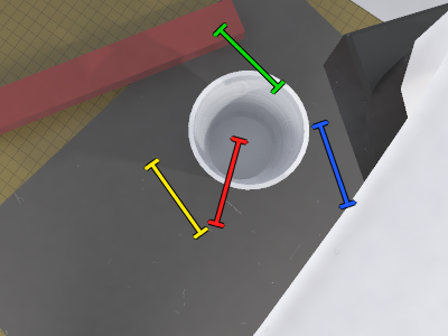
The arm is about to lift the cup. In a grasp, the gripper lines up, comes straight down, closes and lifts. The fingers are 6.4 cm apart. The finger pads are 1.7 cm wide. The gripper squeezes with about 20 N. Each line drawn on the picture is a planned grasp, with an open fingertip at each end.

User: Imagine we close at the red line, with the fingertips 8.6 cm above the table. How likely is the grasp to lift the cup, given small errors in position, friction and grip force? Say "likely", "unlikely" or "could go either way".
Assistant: likely
